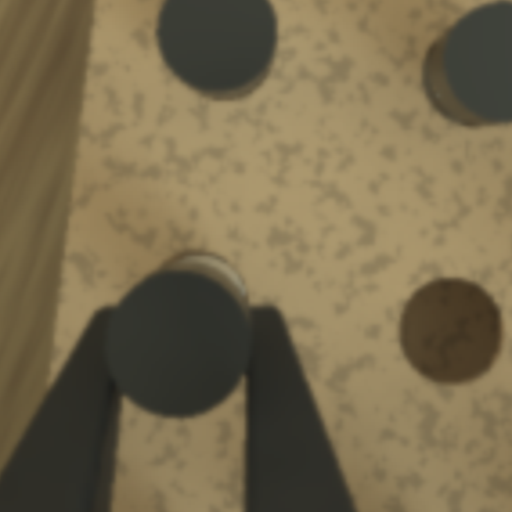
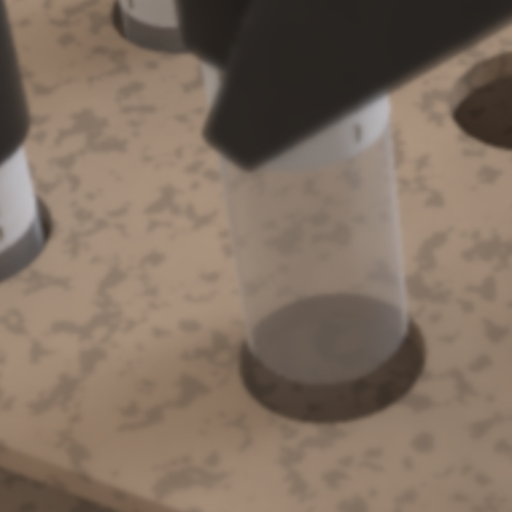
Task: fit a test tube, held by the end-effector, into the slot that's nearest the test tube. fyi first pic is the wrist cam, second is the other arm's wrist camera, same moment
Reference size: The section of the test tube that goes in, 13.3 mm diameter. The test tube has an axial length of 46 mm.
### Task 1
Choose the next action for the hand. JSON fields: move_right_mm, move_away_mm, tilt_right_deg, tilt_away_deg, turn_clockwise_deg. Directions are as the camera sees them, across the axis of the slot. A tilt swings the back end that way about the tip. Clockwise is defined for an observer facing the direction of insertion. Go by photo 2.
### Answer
{"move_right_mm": 0.1, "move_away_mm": -0.9, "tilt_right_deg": 0, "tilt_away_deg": 0, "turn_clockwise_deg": 0}
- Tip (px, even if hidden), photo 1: (199, 301)
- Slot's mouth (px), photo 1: (195, 304)
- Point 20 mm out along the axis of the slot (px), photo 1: (187, 320)
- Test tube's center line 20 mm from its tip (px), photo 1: (192, 317)
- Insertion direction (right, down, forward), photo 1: [-0.01, 0.13, 0.99]
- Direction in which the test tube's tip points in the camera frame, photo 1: [-0.01, 0.13, 0.99]
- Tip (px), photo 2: (327, 333)
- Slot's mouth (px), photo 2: (332, 356)
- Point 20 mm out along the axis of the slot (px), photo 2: (309, 168)
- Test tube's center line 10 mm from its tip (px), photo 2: (316, 241)
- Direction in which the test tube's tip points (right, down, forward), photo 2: [0.07, 0.72, 0.69]
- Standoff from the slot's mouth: 1.8 mm
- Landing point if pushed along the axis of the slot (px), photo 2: (329, 349)
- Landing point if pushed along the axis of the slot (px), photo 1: (200, 300)
